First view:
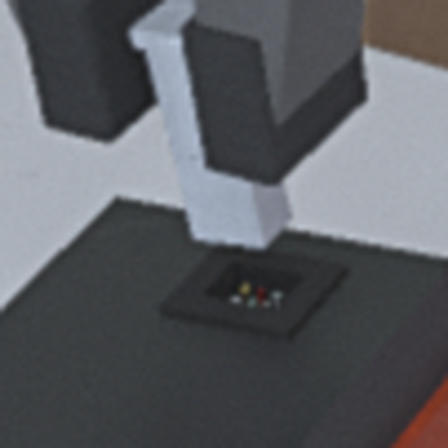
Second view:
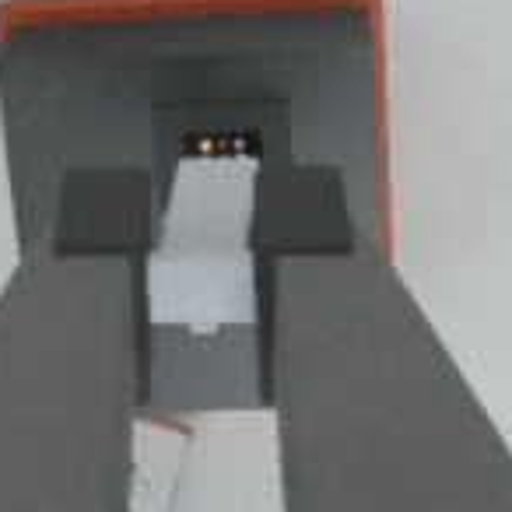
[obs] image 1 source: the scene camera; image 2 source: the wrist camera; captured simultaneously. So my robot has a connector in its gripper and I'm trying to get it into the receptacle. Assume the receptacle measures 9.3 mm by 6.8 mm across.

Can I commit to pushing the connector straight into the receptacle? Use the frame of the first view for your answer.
No. Swing the connector's back end 3° closer to the camera, pivoting on its tip. Then slide it straight in.
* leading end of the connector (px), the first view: (243, 229)
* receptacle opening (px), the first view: (254, 285)
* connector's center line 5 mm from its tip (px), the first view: (233, 188)
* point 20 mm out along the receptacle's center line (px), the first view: (221, 125)
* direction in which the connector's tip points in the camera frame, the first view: [0.10, 0.80, 0.59]
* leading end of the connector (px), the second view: (221, 184)
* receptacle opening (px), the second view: (222, 158)
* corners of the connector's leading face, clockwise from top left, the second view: (179, 158), (259, 157), (262, 209), (183, 210)
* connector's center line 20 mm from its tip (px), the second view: (205, 268)
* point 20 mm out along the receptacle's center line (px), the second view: (218, 240)
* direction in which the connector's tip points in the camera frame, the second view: [0.16, -0.35, 0.92]
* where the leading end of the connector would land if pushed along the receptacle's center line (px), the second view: (222, 156)
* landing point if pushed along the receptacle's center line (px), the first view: (254, 284)
